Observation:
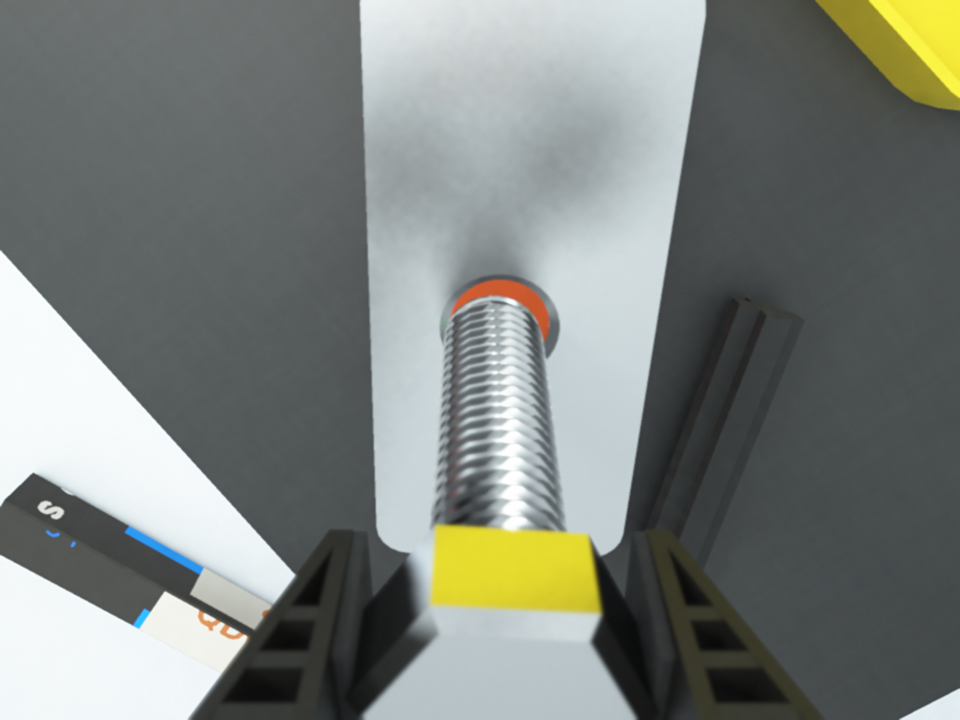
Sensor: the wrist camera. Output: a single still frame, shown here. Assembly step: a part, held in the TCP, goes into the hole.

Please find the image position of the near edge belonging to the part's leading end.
(491, 297)

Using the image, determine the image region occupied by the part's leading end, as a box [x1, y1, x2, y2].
[447, 297, 538, 375]

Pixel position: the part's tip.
(493, 337)

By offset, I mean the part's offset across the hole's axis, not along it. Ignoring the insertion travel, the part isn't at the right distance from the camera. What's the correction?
Bring it closer to the camera.

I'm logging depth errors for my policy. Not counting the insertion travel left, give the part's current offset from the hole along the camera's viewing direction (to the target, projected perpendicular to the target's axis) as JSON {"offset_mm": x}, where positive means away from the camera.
{"offset_mm": 1}

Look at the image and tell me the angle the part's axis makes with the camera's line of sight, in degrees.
29

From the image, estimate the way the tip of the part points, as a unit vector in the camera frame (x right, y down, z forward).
[0.00, -0.51, 0.86]

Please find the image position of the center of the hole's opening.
(499, 329)

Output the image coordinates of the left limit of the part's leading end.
(447, 339)

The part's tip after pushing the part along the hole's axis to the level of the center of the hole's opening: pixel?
(492, 332)
